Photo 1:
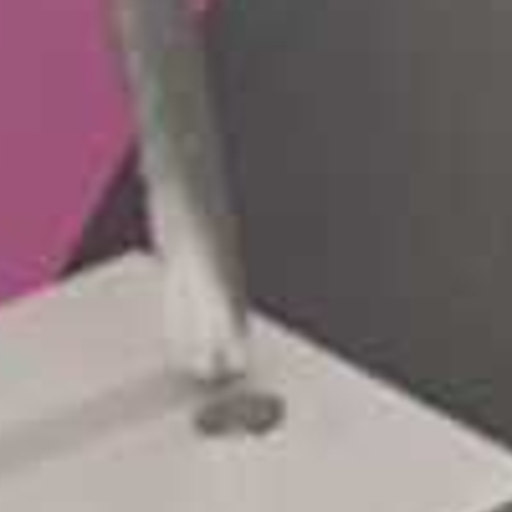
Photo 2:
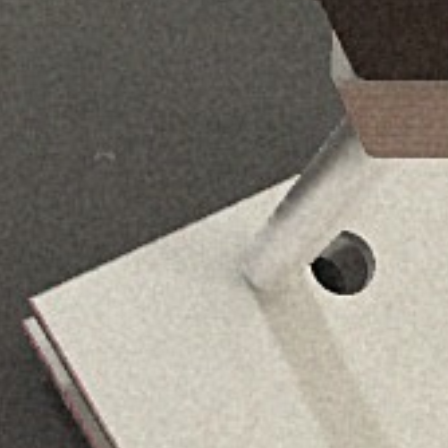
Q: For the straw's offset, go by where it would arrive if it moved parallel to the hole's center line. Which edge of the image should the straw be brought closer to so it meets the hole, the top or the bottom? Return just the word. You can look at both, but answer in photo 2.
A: top

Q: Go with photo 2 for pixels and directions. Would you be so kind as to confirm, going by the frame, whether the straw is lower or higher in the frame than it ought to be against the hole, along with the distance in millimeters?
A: Lower, 1.7 mm

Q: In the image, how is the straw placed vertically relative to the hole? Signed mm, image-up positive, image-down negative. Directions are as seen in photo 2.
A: -1.7 mm

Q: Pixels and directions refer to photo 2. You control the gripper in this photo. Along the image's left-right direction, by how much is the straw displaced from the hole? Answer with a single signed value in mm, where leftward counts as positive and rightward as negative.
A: +11.2 mm

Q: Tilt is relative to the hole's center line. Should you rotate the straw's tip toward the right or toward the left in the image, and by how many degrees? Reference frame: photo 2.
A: Toward the left, 2°
